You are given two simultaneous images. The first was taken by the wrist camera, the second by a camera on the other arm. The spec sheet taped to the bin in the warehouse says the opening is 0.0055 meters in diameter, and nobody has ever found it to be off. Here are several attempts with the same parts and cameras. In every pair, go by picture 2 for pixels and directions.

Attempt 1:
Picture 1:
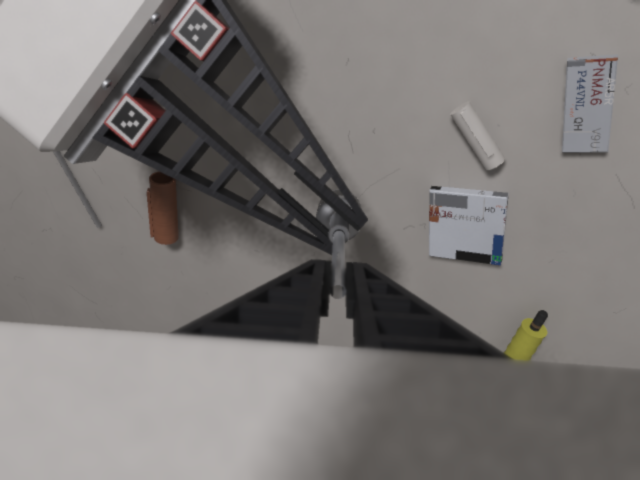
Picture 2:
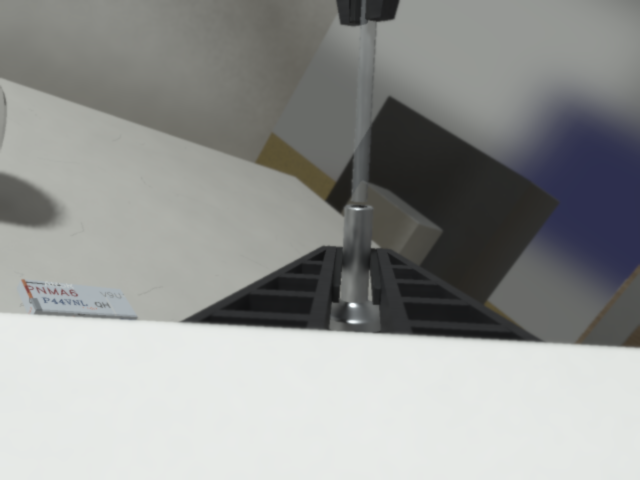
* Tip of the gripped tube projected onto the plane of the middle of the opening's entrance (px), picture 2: (359, 206)
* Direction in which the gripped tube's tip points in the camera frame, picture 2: [-0.04, 0.97, 0.24]

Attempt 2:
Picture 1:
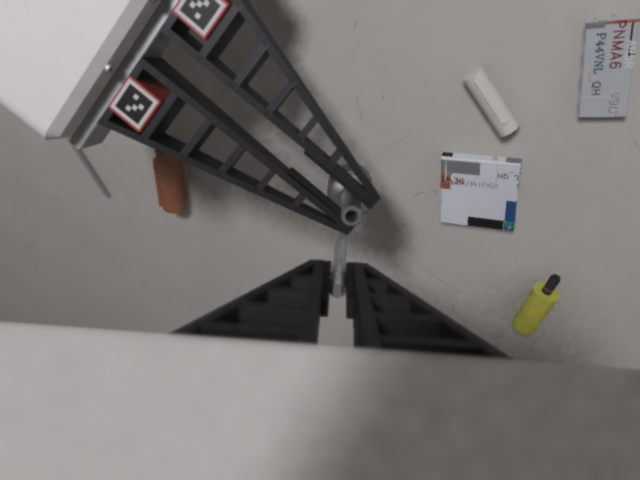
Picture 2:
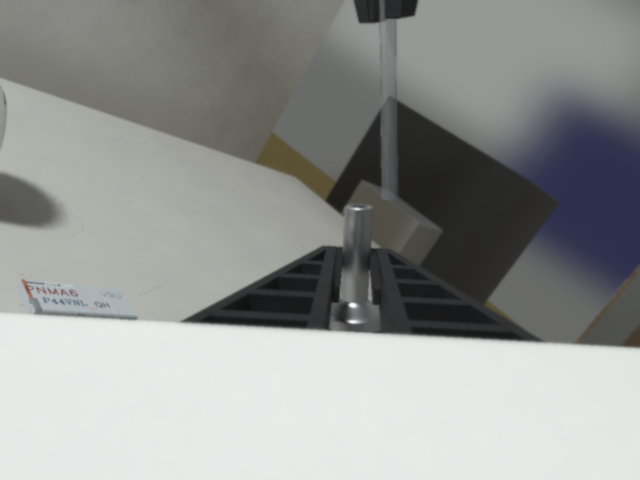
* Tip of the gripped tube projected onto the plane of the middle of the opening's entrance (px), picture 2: (389, 206)
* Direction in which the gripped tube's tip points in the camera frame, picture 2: [0.05, 0.95, 0.31]

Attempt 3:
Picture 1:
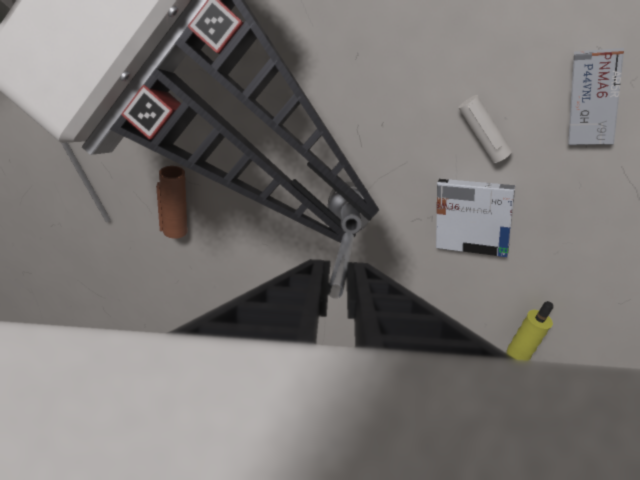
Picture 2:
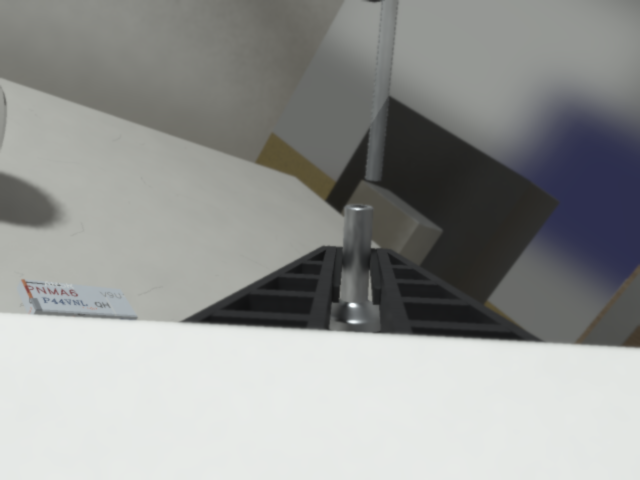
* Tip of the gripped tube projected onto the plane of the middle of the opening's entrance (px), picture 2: (371, 206)
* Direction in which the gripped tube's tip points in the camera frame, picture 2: [-0.07, 0.95, 0.29]

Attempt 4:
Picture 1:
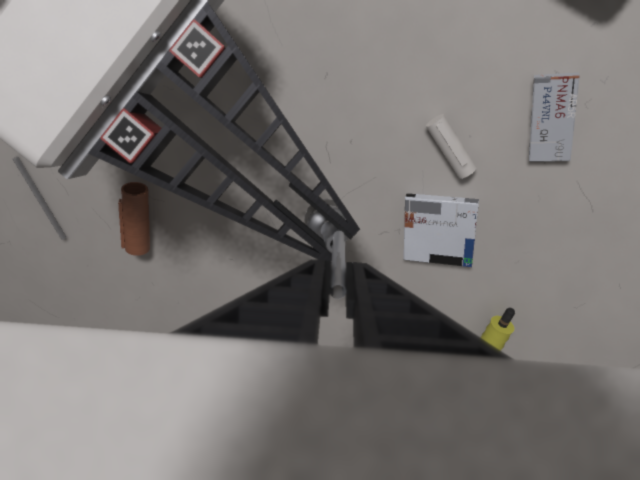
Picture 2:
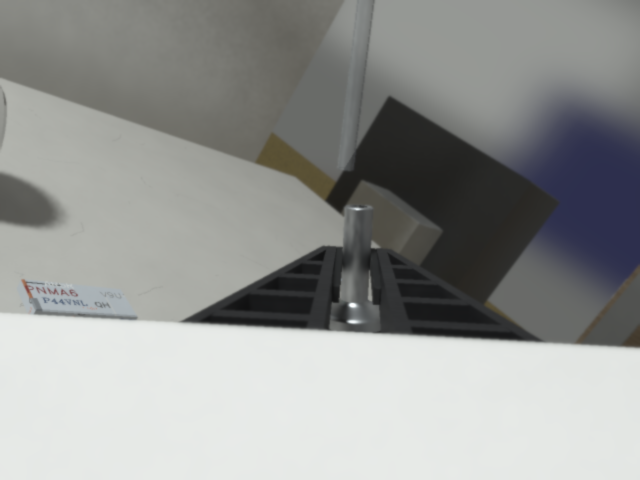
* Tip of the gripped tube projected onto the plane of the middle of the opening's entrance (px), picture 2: (343, 207)
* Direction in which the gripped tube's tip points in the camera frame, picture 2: [-0.11, 0.94, 0.32]

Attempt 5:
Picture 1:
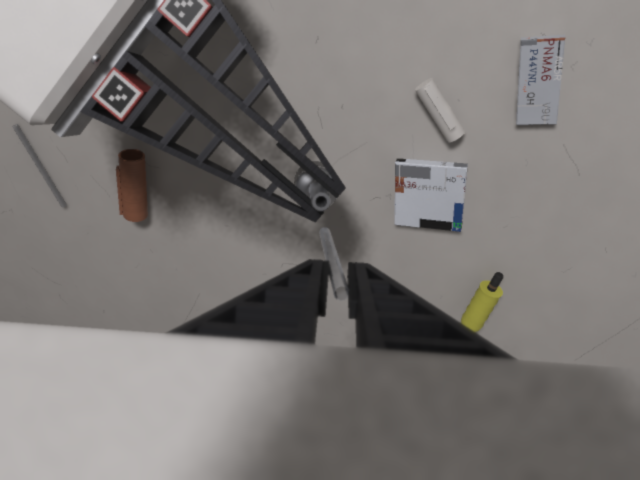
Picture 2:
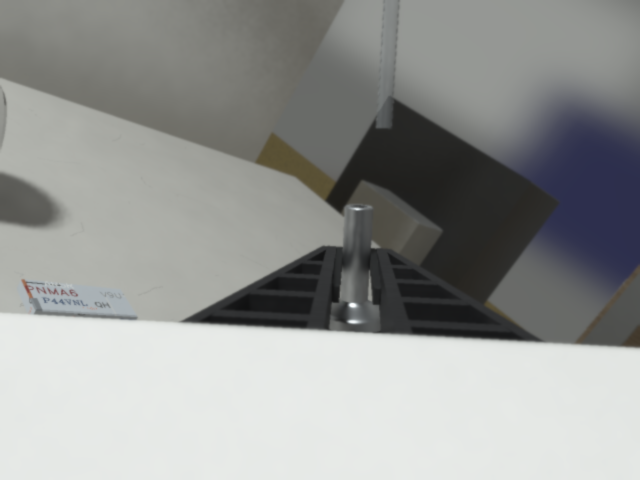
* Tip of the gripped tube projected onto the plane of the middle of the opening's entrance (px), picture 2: (379, 204)
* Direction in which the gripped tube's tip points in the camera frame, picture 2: [-0.04, 0.97, 0.24]

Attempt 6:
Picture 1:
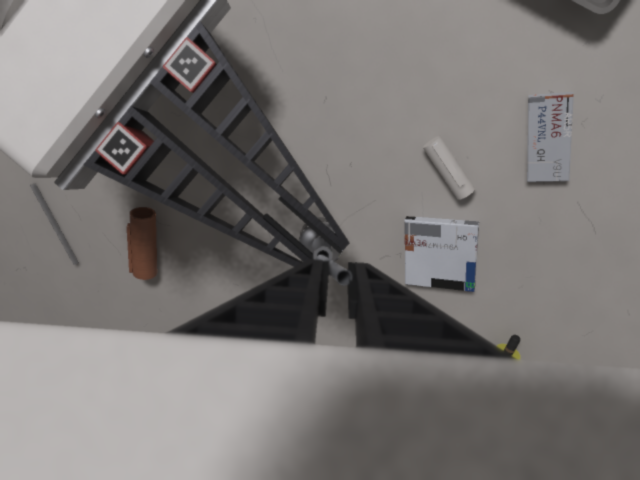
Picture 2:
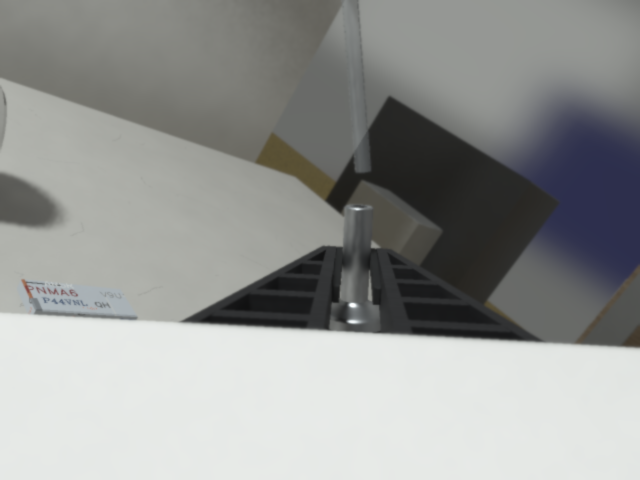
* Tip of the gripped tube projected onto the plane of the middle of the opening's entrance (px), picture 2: (361, 206)
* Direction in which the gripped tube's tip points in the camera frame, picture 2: [0.10, 0.96, 0.25]
